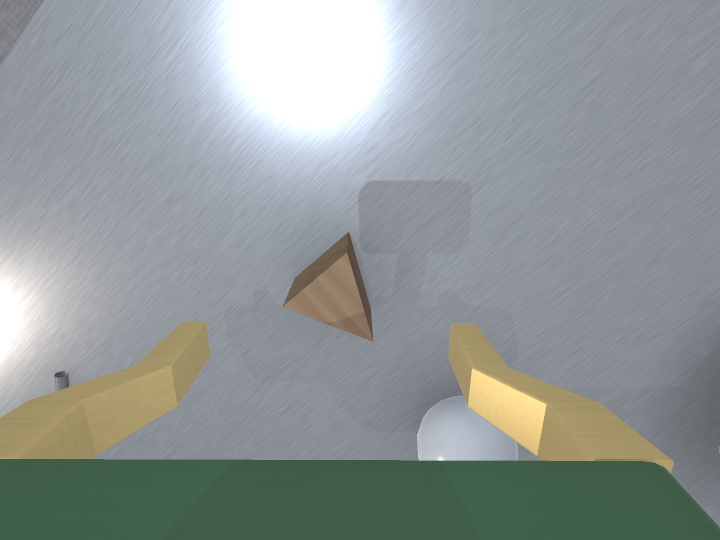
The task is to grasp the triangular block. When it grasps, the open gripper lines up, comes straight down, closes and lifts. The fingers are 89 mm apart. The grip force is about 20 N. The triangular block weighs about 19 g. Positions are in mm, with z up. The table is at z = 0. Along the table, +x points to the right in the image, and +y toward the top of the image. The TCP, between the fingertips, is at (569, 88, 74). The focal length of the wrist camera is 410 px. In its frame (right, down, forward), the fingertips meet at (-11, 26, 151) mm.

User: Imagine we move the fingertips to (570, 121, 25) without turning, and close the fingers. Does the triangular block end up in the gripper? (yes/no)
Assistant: no
